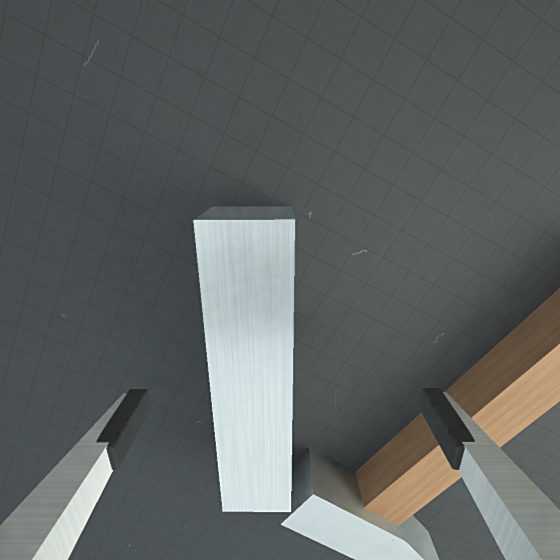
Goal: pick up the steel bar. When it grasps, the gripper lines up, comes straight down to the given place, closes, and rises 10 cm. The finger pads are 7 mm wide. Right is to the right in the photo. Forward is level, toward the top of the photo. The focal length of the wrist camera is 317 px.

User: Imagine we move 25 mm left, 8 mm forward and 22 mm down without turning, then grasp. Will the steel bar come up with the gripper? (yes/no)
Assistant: yes
